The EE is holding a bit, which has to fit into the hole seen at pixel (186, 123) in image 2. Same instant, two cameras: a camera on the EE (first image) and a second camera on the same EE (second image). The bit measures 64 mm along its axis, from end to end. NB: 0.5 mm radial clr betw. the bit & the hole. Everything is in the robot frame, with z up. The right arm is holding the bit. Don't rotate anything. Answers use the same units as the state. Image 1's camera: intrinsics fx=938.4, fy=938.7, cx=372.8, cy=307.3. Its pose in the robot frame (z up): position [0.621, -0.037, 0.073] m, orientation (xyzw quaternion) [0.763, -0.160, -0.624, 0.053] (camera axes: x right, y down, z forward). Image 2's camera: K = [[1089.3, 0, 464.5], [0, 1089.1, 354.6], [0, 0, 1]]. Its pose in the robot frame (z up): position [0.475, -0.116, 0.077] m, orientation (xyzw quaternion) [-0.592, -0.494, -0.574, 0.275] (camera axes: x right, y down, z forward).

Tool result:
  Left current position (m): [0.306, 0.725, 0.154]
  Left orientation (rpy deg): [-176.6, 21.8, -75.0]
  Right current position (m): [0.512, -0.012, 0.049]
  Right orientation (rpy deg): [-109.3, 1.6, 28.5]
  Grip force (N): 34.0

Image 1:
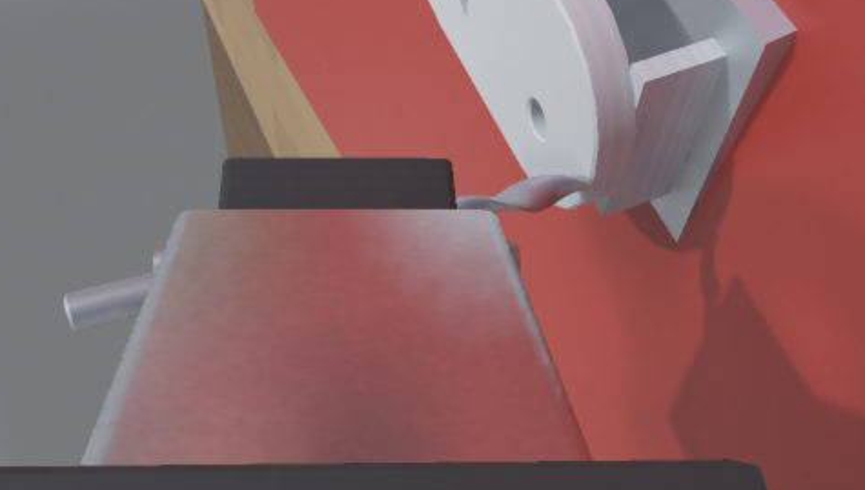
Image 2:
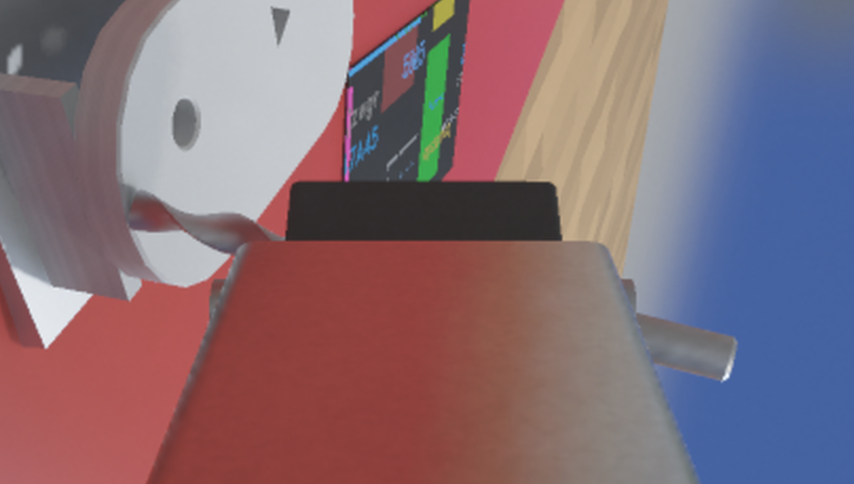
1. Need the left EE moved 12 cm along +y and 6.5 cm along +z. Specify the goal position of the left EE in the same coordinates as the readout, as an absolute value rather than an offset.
[0.306, 0.845, 0.219]
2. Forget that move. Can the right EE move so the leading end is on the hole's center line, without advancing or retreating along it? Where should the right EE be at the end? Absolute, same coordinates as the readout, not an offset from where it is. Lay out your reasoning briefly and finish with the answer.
Now at [0.512, -0.012, 0.049]
Move by [-0.007, 0.011, 0.000]
x: 0.512 - 0.007 = 0.505
y: -0.012 + 0.011 = -0.001
z: 0.049 + 0.000 = 0.049
Answer: [0.505, -0.001, 0.049]
